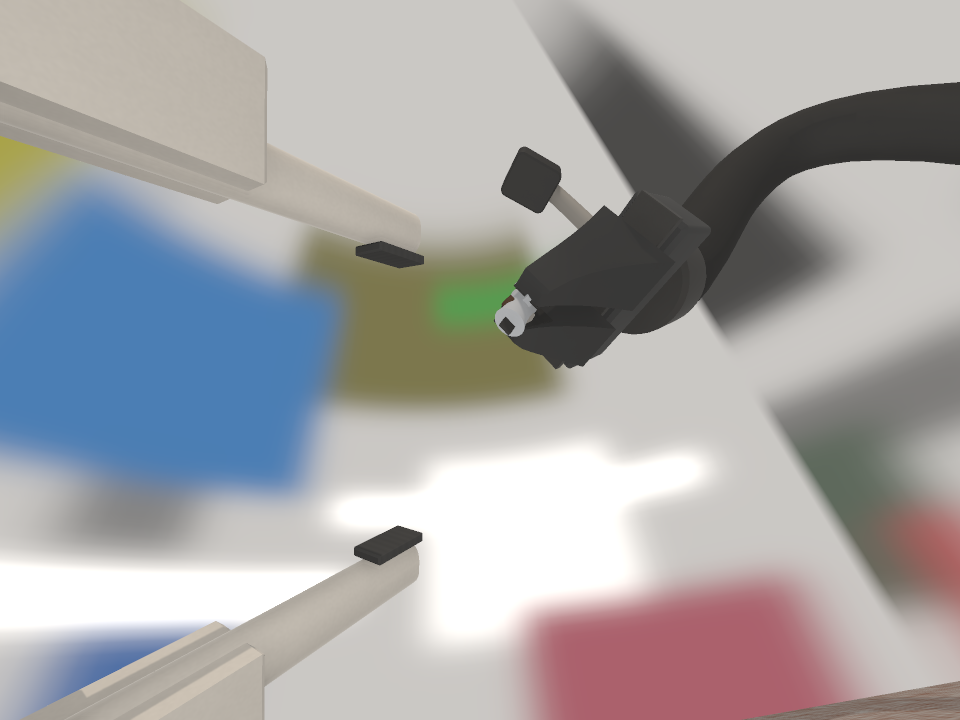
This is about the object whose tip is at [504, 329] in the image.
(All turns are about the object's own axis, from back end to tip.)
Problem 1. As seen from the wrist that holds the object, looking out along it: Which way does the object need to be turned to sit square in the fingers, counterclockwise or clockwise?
clockwise

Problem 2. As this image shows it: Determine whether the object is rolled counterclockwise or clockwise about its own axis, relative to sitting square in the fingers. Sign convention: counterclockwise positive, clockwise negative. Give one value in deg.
-15.3

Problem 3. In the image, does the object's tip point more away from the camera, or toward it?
toward

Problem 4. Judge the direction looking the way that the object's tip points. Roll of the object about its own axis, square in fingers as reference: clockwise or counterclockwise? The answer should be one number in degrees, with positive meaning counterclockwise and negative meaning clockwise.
15.3

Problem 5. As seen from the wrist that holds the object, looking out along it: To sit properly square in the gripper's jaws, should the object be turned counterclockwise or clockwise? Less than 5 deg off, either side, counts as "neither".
clockwise
